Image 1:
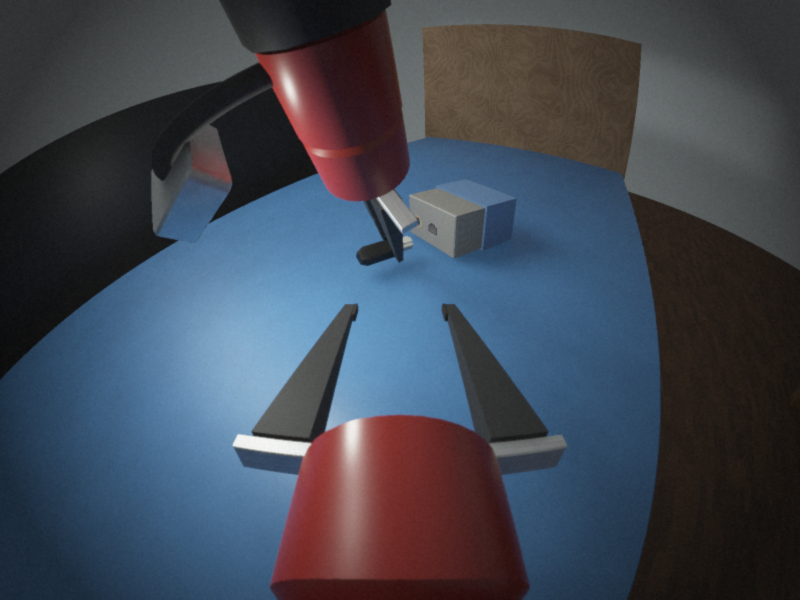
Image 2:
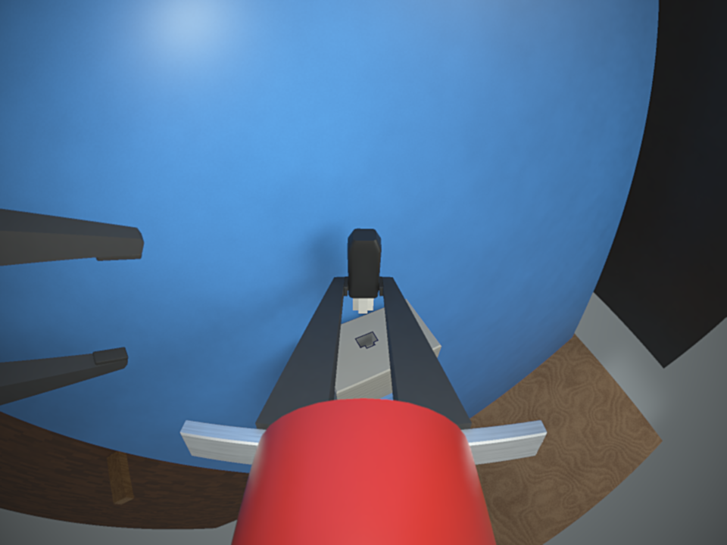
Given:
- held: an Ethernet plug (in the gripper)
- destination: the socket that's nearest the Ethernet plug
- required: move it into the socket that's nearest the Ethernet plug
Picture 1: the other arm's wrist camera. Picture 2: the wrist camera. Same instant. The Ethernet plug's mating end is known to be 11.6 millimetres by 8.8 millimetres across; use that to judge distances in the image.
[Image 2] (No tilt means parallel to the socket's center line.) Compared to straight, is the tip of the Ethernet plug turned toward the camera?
No
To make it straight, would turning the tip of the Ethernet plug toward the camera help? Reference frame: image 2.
Yes
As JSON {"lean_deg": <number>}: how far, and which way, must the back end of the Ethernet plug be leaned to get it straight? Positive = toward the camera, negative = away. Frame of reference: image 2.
{"lean_deg": -2}
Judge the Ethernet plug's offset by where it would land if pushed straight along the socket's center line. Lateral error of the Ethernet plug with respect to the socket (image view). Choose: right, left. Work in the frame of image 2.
Left
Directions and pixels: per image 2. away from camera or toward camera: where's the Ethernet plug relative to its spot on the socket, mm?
away from camera, 5.0 mm
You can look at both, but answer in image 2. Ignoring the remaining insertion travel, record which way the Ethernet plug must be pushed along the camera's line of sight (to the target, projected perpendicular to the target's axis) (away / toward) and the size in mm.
Toward, 5.0 mm
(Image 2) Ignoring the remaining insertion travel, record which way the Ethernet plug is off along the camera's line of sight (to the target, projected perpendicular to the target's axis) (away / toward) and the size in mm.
Away, 5.0 mm
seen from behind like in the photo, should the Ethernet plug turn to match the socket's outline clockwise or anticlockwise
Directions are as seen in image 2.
anticlockwise
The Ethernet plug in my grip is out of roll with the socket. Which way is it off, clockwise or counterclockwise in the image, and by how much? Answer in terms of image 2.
Clockwise, by 26°.
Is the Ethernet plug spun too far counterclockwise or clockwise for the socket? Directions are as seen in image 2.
Clockwise
